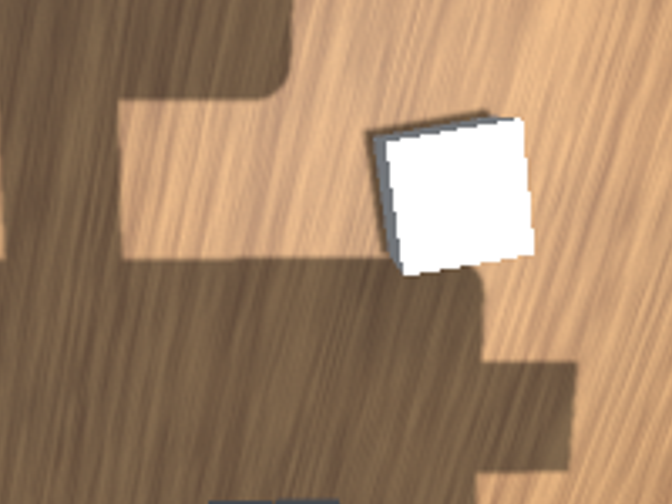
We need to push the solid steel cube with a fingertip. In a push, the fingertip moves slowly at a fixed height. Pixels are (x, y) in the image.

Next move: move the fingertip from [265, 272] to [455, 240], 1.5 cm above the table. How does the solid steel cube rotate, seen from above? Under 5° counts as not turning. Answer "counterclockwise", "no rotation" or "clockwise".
counterclockwise
